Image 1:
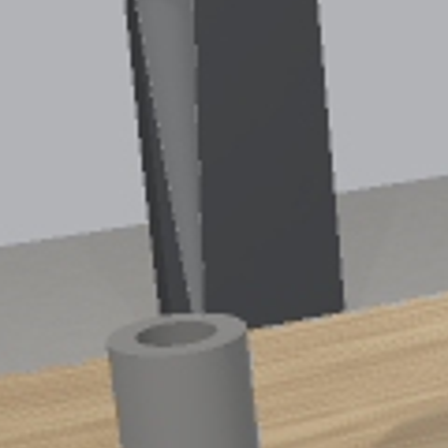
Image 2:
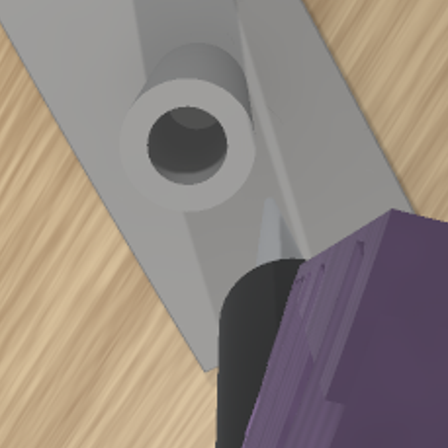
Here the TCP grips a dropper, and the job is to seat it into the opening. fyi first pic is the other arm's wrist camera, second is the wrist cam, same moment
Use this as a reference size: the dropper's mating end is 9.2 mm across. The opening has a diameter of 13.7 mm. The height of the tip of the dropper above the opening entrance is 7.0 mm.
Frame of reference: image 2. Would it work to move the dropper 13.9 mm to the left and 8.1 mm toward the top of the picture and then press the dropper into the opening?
Yes. It's already straight, so go ahead.
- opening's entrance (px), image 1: (176, 333)
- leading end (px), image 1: (198, 316)
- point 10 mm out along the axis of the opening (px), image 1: (169, 275)
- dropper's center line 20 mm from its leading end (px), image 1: (184, 188)
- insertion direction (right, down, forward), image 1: [0.09, 0.98, 0.16]
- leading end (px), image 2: (269, 202)
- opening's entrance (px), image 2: (187, 146)
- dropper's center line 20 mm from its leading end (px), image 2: (275, 237)
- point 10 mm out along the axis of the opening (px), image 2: (184, 158)
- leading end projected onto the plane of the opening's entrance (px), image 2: (268, 192)
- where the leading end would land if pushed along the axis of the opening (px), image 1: (203, 359)
